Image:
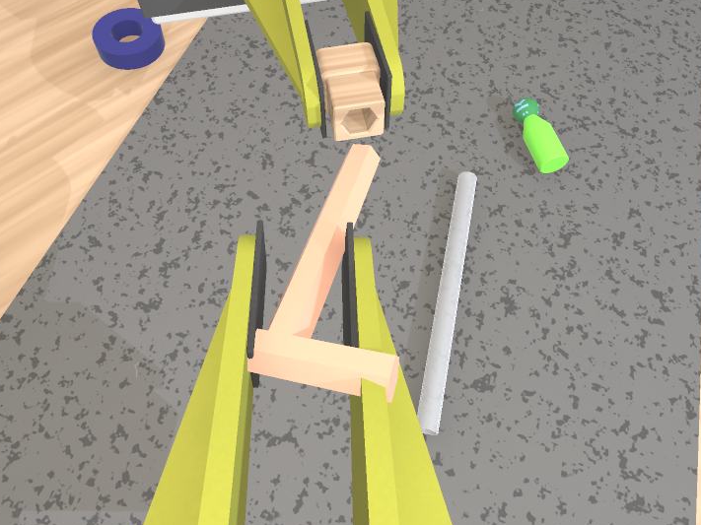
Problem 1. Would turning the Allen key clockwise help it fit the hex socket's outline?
Yes.

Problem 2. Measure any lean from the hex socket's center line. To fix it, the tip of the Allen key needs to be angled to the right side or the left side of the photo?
It needs to be angled to the left side.

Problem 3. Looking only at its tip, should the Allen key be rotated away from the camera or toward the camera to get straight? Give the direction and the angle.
Toward the camera, 14.0°

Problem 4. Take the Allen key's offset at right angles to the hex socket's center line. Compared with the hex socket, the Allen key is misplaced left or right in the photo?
Left

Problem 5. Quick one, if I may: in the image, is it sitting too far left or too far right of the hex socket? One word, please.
left

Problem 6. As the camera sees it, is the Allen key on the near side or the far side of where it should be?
the far side

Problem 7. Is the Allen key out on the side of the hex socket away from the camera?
Yes

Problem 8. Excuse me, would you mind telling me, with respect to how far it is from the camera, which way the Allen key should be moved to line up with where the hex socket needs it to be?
Nearer the camera
